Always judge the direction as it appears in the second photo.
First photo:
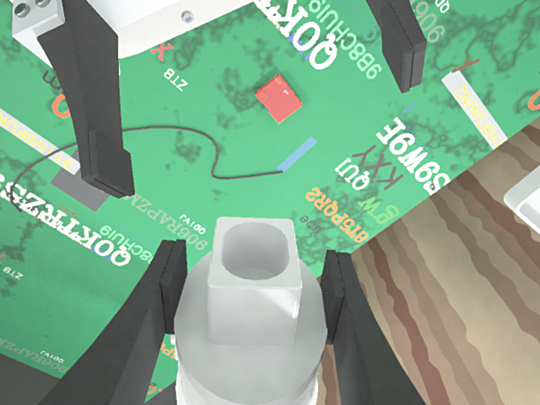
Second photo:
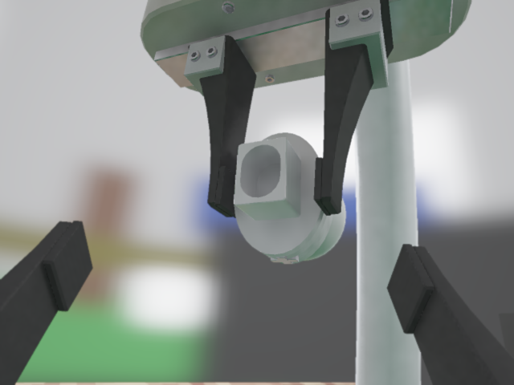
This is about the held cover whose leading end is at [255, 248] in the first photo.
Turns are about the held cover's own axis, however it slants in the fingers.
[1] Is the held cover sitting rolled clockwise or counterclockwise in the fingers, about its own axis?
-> Counterclockwise
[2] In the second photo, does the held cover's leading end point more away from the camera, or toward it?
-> Toward
